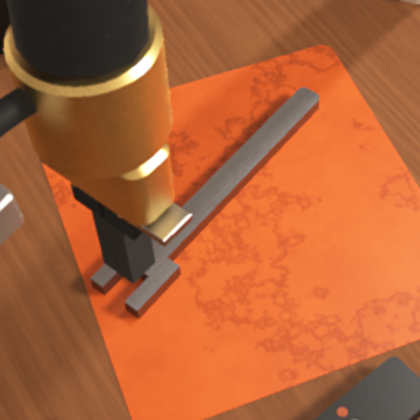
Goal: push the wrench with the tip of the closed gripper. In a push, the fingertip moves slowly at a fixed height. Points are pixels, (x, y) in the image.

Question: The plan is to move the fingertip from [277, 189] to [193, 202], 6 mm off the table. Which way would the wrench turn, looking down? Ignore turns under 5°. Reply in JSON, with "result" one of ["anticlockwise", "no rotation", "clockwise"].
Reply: {"result": "no rotation"}
